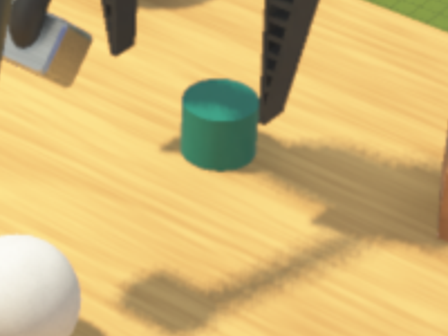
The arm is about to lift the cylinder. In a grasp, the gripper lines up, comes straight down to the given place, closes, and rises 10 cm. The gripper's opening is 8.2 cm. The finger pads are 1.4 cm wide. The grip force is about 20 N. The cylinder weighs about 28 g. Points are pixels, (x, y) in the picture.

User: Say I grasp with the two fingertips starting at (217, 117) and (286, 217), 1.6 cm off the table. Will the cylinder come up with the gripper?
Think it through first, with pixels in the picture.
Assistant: Way in: a finger hits the cylinder at (229, 89).
Answer: No.
